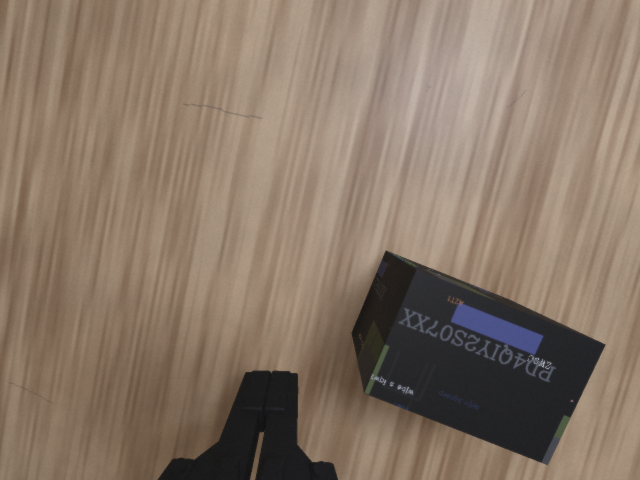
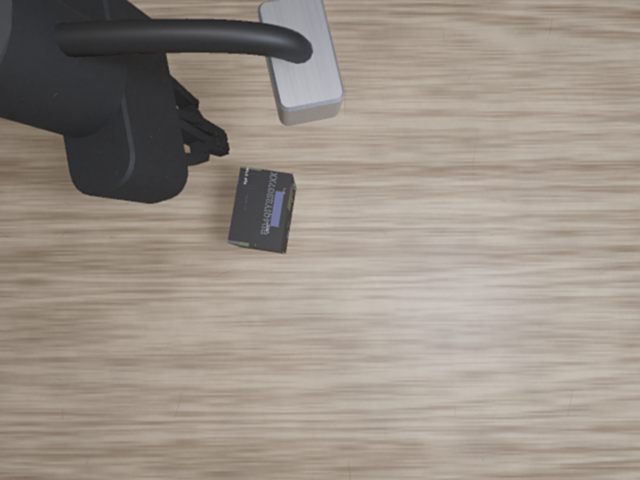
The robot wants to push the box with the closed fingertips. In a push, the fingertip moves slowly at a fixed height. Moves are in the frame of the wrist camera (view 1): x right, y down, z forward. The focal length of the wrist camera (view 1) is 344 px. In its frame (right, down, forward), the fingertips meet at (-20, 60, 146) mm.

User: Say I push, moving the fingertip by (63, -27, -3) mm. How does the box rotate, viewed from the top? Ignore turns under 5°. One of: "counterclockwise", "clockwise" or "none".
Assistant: clockwise

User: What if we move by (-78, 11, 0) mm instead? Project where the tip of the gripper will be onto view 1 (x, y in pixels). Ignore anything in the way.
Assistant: (89, 408)

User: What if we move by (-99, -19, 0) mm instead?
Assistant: (39, 337)
